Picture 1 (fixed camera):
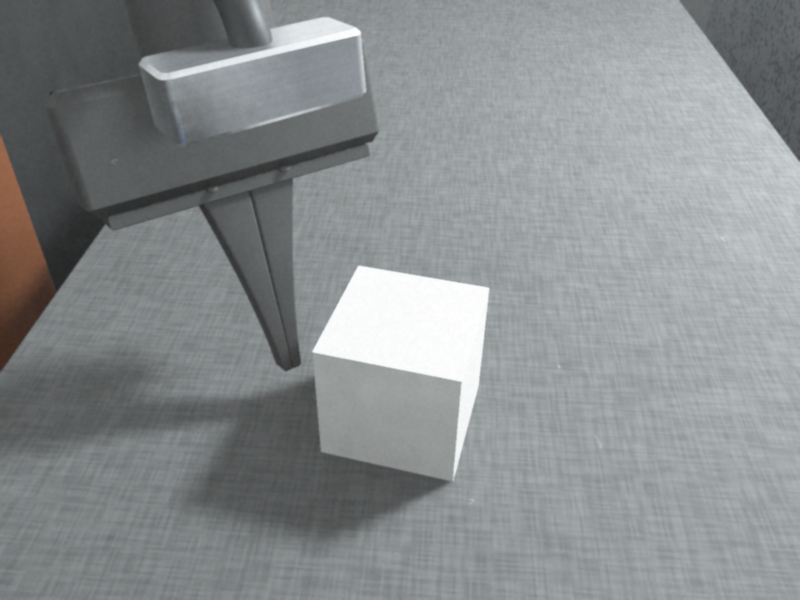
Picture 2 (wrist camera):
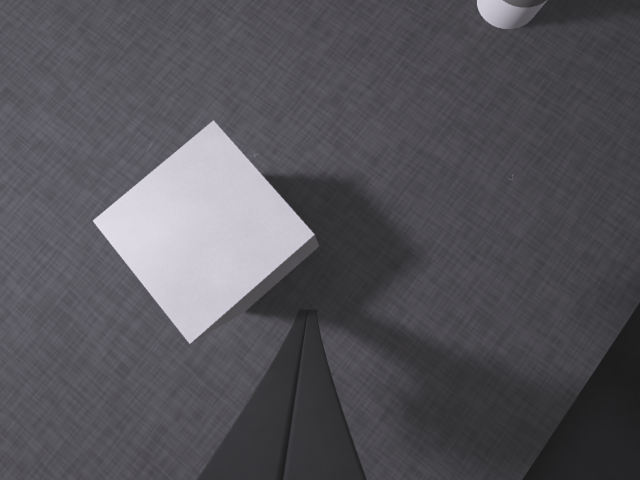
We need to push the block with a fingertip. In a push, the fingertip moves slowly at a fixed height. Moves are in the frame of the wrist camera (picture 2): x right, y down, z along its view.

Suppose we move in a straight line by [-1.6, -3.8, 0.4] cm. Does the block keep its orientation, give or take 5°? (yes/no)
no

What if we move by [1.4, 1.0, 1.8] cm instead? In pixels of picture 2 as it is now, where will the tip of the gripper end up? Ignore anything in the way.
[331, 324]
